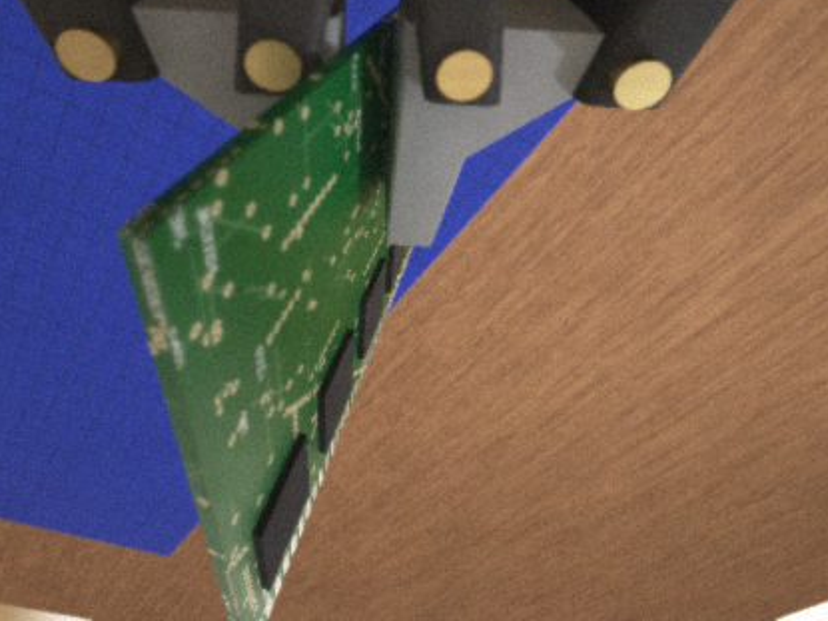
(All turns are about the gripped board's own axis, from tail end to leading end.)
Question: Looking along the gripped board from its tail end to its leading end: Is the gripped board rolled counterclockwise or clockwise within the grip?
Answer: clockwise
